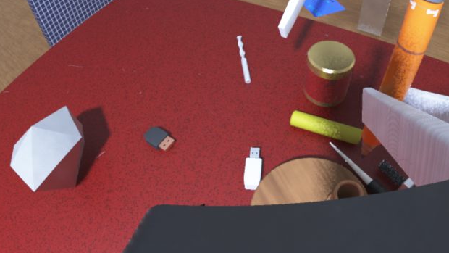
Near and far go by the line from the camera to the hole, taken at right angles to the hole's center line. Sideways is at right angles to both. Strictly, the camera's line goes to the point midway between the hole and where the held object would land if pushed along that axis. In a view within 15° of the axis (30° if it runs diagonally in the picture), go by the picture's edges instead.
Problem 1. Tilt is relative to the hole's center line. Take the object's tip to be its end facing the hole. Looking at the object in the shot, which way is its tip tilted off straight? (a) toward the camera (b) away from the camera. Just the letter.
a
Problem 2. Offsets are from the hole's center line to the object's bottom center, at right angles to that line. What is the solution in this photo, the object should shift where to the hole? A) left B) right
B
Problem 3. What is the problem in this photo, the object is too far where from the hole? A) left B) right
A
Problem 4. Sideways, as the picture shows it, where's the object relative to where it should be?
Too far left
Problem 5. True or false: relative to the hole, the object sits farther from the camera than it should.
True
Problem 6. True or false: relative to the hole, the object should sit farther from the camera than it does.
False
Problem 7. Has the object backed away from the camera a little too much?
Yes
